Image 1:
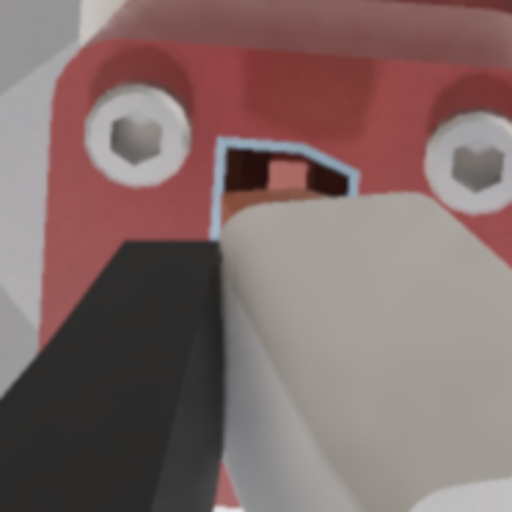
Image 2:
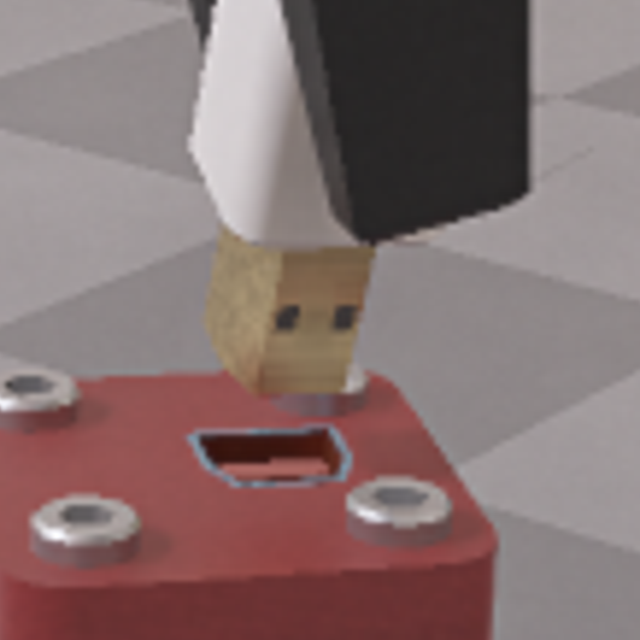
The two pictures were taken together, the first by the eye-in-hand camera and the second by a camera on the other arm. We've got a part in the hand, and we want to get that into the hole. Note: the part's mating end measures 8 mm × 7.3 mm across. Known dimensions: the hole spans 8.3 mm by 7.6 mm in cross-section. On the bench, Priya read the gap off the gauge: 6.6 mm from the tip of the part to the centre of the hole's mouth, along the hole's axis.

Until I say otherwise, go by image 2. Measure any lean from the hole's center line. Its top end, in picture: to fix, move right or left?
left
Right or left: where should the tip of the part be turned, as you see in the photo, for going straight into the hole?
right
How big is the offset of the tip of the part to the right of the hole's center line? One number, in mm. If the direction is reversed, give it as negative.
0.2
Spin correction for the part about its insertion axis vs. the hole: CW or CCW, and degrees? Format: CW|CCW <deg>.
CW 5
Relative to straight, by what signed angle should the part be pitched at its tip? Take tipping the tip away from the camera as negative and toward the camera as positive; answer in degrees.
+14°
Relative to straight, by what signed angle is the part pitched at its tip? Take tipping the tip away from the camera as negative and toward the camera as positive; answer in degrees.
-14°
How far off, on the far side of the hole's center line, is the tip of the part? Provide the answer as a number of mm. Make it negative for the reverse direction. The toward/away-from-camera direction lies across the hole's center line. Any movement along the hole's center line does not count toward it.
-0.6
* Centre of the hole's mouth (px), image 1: [283, 217]
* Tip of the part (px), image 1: [285, 257]
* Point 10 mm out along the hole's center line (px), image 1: [267, 279]
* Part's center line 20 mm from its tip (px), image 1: [374, 390]
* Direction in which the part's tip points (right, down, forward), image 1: [-0.27, -0.07, 0.96]
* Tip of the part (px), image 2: [281, 359]
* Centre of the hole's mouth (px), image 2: [275, 457]
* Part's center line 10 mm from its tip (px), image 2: [310, 221]
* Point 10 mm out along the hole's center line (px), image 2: [281, 301]
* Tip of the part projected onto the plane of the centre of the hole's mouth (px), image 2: [278, 461]
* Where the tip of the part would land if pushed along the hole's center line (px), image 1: [294, 218]
